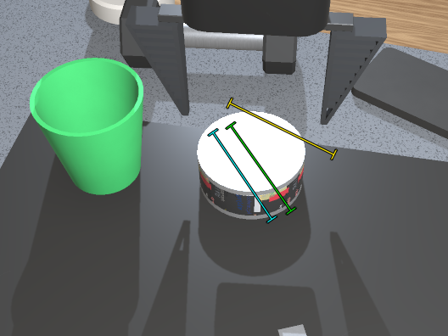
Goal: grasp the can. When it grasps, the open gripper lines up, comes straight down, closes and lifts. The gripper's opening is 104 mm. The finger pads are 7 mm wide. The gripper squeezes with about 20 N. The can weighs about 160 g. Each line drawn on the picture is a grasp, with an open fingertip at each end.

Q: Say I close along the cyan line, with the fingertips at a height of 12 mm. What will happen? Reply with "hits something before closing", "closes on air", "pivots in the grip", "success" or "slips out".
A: success
